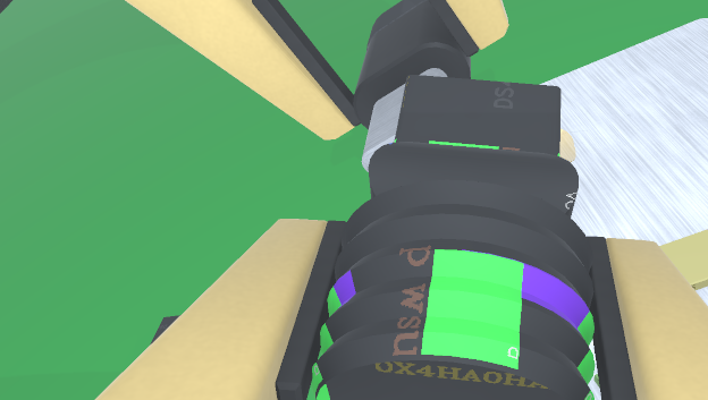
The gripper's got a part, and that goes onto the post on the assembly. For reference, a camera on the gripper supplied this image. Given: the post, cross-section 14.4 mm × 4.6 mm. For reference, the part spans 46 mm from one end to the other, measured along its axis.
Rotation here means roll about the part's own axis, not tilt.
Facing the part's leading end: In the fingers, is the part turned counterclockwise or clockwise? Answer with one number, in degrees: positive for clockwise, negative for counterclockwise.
0
